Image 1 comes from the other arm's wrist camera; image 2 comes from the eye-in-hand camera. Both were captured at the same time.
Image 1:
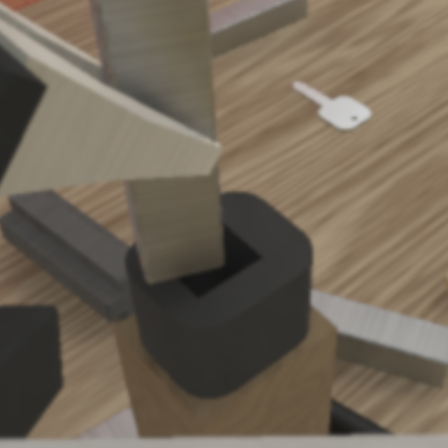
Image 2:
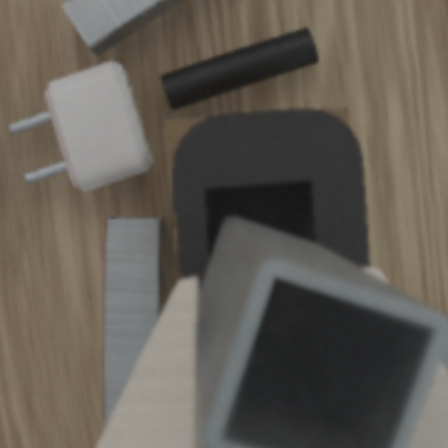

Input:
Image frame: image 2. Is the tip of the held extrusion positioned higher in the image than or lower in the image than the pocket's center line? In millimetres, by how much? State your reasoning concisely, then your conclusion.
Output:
Leading end at (258, 279), pocket at (261, 238)
Gap along the axis ≈ 7.5 mm
Pushed straight in, it lands at (257, 275)
Its miss has a component of 37.6 px down in the image
Scale that way ≈ 4.99 px/mm
Offset = 37.6 / 4.99 = 7.5 mm
Final answer: Lower, 7.5 mm
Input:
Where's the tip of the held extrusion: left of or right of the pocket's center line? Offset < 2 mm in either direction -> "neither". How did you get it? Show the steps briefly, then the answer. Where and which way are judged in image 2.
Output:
Leading end at (258, 279), pocket at (261, 238)
Gap along the axis ≈ 7.5 mm
Pushed straight in, it lands at (257, 275)
Its miss has a component of 4.6 px left
Scale that way ≈ 5.0 px/mm
Offset = 4.6 / 5.0 = 0.9 mm
Final answer: neither
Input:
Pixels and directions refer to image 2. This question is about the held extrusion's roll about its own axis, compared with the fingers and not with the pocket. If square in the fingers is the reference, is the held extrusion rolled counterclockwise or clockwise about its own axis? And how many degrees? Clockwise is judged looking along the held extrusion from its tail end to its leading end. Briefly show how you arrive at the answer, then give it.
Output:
Across its leading end, its midline runs from (242, 328) to (275, 230)
Square in the fingers, that would run from (262, 330) to (255, 227)
So it's rolled about 22° clockwise
Final answer: Clockwise, 22 degrees
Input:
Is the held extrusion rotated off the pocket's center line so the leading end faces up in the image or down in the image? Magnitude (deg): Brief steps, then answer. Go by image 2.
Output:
Leading end at (258, 279)
50 mm back along its center line: (289, 326)
If it were straight, that would be at (272, 318)
The difference has a component of 8.5 px down in the image
At about 7.42 px/mm, that's 8.5 / 7.42 = 1.1 mm
Its tail end leans asin(1.1 / 50) = 1° that way, so its leading end points up in the image
Final answer: Up, 1 degree
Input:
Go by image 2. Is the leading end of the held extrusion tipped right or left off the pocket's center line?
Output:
Left
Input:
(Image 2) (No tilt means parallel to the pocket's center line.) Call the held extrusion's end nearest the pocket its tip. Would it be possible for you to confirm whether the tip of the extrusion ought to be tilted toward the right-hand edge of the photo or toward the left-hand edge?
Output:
It ought to be tilted toward the right-hand edge.
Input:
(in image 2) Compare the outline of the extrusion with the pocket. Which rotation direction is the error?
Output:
Clockwise
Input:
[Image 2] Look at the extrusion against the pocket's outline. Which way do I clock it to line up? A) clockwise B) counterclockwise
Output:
B
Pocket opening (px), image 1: (206, 254)
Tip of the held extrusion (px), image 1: (177, 245)
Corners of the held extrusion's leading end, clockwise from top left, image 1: (130, 226), (205, 209), (225, 265), (147, 284)
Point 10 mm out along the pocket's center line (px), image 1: (203, 227)
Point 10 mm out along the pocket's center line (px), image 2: (263, 241)
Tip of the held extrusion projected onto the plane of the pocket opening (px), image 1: (180, 265)
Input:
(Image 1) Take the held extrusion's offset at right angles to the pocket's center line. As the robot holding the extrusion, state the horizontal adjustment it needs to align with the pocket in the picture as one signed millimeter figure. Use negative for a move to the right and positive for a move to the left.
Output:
-7.1 mm
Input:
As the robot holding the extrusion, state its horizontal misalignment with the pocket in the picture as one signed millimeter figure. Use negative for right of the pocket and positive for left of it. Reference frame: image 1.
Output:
+7.1 mm
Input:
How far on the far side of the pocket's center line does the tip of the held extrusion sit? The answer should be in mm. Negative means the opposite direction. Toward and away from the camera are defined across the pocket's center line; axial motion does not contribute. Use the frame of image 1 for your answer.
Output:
-2.8
